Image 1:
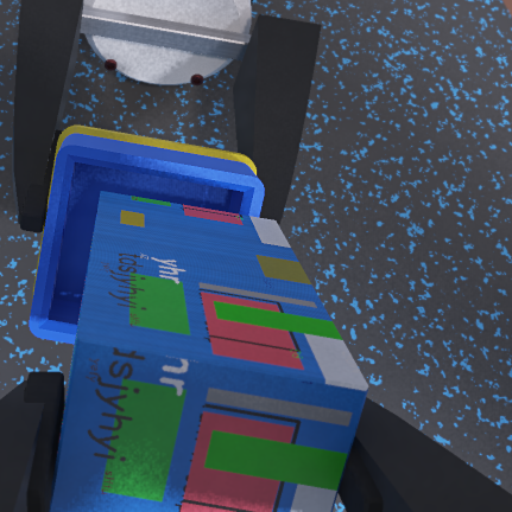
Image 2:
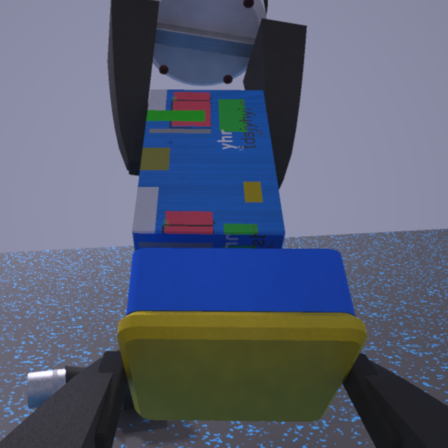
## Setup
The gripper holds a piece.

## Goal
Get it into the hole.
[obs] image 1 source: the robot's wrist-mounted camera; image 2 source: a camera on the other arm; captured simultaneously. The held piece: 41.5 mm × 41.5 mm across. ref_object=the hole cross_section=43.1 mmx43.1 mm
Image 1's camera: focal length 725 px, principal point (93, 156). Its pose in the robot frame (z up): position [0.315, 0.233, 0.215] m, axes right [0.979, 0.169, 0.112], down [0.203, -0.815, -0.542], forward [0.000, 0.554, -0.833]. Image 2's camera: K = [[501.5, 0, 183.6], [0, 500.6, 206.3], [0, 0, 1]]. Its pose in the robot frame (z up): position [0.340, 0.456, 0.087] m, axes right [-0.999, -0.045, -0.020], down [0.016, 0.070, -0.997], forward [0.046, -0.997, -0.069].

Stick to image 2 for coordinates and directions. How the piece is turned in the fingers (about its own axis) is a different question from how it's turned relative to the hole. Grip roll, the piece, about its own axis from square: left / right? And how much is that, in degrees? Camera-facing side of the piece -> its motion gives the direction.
10 degrees left
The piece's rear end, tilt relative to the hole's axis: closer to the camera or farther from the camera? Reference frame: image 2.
Farther
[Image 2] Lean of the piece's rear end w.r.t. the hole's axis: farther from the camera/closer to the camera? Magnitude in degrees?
3 degrees farther
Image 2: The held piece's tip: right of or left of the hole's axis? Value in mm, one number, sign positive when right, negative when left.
-7
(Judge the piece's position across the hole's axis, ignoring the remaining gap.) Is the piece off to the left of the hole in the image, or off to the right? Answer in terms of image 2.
It's off to the left.
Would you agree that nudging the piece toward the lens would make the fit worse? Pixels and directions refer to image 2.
No
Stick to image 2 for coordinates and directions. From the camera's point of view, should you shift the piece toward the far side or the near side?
The near side
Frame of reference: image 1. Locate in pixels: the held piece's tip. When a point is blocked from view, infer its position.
(171, 285)
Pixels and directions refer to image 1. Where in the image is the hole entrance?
(143, 259)
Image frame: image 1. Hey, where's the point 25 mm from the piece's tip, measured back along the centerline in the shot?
(177, 335)
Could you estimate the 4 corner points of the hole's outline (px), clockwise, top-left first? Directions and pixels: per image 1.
(74, 163), (245, 193), (210, 351), (47, 322)
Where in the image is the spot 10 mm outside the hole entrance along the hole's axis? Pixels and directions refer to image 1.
(144, 273)
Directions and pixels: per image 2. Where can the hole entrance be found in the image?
(231, 303)
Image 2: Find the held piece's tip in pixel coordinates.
(206, 278)
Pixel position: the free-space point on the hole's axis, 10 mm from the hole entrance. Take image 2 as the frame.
(229, 273)
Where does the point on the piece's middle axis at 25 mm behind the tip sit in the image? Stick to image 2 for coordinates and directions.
(206, 217)
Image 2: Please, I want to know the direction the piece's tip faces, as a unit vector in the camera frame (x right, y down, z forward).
[-0.02, 0.71, -0.70]
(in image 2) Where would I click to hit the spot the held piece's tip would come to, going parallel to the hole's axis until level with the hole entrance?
(206, 306)
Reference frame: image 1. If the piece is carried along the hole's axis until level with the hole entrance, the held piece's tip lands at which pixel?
(169, 271)
